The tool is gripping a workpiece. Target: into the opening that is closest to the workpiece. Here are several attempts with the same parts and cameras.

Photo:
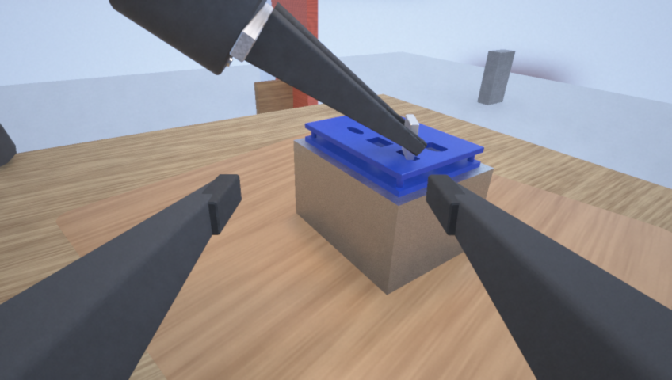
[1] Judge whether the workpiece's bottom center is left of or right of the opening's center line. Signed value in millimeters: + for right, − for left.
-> -0.1

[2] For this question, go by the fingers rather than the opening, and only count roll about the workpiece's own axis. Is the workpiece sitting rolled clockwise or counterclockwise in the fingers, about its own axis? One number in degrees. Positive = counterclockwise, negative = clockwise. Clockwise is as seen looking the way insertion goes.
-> -4

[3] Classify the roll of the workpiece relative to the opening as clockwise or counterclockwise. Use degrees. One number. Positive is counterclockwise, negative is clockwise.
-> -34

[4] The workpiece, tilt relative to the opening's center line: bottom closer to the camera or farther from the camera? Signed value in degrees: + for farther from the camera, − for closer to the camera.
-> 3

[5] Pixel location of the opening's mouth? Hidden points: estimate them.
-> (407, 155)

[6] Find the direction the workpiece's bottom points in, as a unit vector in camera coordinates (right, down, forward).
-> [-0.01, 0.85, 0.53]

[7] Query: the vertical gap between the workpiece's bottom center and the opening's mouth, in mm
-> 0.6

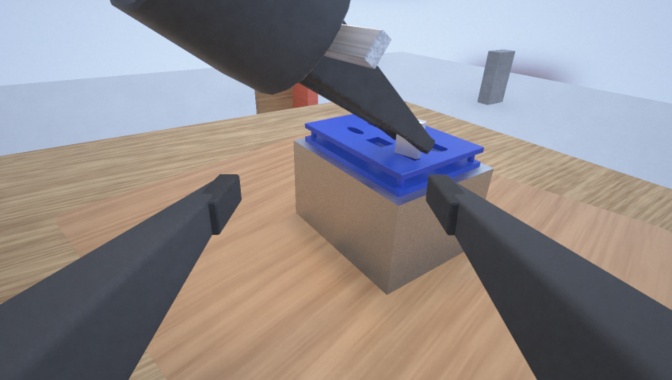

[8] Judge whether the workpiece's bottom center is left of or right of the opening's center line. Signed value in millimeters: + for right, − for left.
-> -0.2

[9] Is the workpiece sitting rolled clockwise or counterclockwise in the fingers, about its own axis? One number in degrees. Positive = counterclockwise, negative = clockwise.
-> 17

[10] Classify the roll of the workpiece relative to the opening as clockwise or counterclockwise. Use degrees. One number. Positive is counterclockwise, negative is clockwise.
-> 17

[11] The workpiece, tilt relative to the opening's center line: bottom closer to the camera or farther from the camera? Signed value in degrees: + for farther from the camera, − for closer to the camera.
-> 0

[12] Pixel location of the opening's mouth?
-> (407, 155)

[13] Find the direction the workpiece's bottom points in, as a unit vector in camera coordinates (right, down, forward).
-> [-0.03, 0.87, 0.49]

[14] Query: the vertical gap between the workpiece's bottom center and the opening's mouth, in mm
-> 0.2

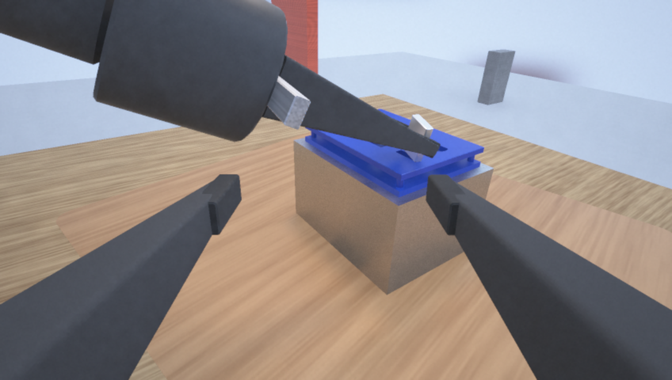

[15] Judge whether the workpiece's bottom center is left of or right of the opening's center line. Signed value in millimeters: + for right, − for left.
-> 2.4

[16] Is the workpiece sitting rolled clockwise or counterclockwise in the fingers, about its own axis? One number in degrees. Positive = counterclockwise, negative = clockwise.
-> -3

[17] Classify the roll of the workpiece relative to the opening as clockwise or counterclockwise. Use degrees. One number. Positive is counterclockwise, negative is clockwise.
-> -13

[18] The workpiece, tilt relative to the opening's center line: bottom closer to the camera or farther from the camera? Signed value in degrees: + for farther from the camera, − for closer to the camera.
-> 9

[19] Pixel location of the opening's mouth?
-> (407, 155)

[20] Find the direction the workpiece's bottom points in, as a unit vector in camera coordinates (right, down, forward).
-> [-0.15, 0.76, 0.63]

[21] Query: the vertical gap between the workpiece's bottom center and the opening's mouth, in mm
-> 2.1

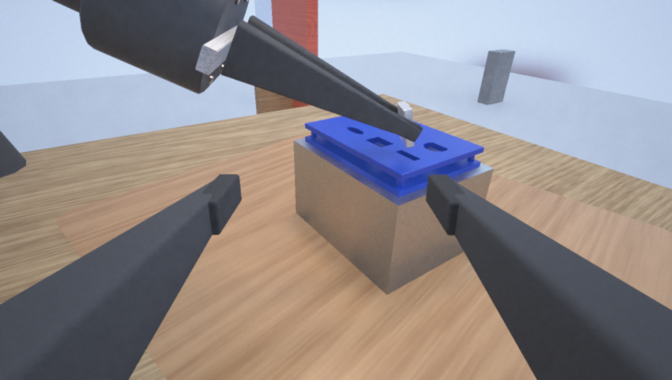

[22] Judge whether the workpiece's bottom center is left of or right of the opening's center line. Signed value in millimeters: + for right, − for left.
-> -1.6

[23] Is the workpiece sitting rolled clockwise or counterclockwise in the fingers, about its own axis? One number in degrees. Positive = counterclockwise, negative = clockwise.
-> 0

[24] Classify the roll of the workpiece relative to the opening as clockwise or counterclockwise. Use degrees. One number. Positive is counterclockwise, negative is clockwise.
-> -31

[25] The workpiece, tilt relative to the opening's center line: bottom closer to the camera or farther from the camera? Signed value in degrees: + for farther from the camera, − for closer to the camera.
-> 4

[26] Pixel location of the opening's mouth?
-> (407, 155)

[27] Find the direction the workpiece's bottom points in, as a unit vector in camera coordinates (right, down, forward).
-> [0.16, 0.85, 0.50]

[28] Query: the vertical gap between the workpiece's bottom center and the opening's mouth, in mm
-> 10.2
